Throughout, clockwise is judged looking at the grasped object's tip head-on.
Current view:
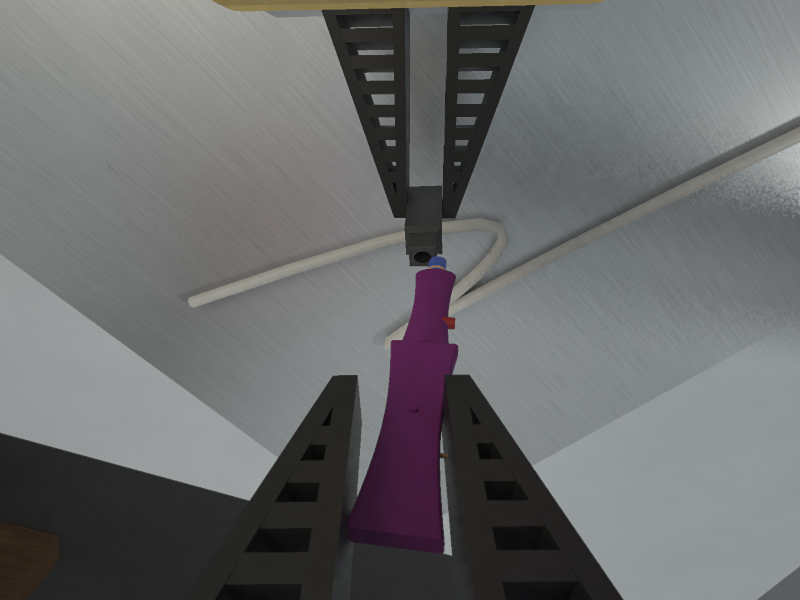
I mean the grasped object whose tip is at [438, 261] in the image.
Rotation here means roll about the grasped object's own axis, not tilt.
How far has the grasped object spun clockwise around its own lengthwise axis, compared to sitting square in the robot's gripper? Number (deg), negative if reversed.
2
